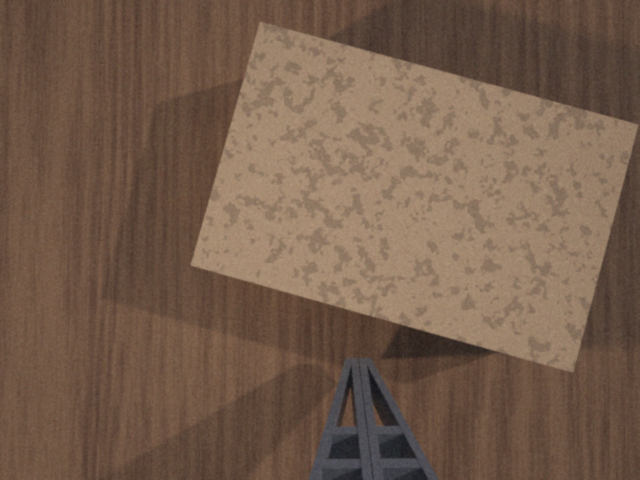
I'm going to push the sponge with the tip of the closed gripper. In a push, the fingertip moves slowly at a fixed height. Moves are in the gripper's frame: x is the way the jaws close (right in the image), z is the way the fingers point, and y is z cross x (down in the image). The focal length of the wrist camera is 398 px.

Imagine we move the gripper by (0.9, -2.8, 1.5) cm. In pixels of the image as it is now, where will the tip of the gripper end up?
(387, 261)

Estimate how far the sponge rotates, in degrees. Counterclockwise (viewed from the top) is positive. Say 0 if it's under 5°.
0
